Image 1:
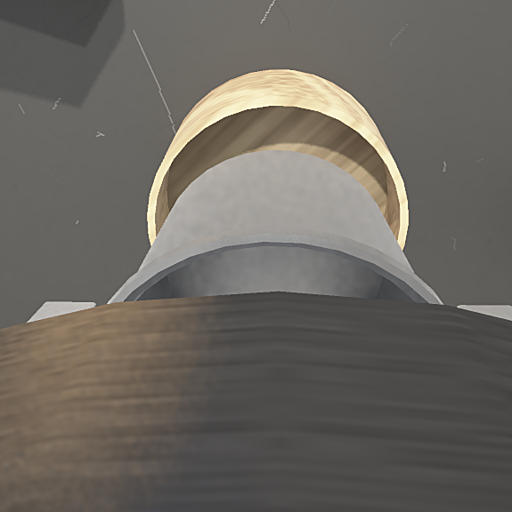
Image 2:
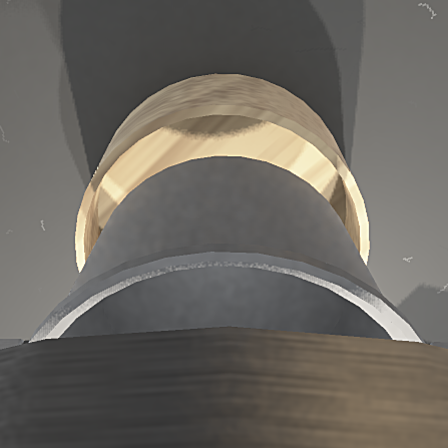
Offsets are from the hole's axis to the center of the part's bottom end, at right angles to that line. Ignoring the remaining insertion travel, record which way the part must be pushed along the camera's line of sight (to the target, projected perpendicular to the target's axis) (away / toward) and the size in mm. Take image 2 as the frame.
Away, 0.8 mm
